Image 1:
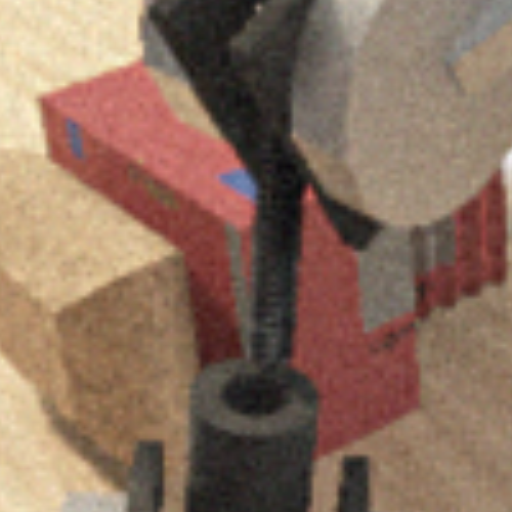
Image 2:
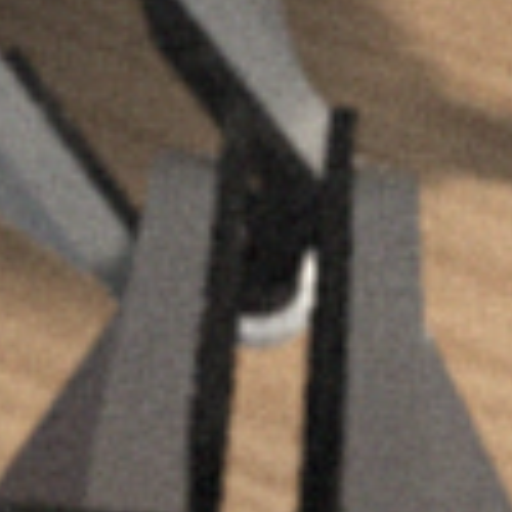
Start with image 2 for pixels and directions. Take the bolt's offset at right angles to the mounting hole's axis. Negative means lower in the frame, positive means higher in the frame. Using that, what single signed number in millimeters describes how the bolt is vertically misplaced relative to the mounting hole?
-3.0 mm
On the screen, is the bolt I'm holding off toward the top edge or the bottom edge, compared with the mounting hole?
bottom
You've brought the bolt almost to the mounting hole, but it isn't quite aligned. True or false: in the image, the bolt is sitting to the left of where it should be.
False
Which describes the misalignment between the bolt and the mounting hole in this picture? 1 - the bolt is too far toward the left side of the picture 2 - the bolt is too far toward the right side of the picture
2
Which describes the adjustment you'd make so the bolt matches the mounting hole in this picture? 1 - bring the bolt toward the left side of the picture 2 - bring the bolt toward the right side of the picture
1
